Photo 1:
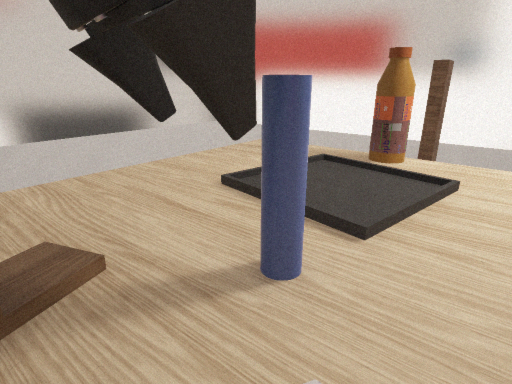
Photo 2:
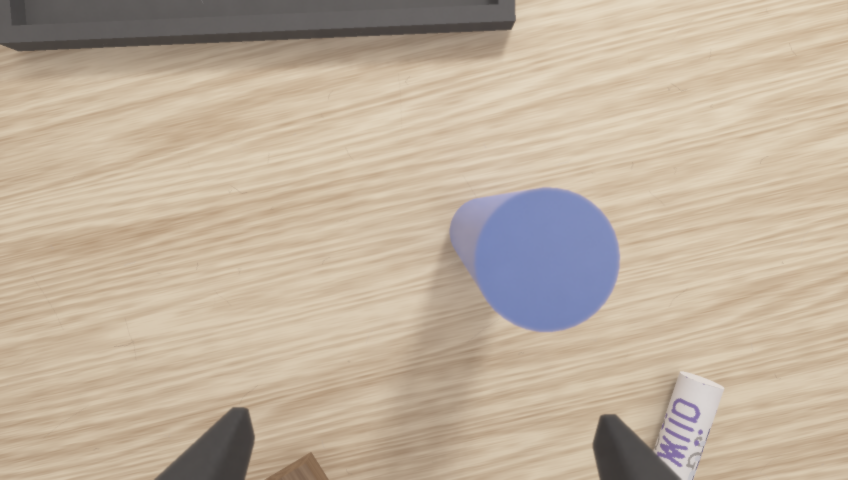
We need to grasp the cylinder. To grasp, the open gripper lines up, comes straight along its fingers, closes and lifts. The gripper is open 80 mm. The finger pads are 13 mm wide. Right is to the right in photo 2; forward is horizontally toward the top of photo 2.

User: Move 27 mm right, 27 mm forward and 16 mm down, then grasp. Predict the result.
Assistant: A finger catches its edge, and pushes it aside.

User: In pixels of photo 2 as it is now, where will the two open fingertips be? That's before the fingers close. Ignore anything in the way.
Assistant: [375, 298] and [687, 304]
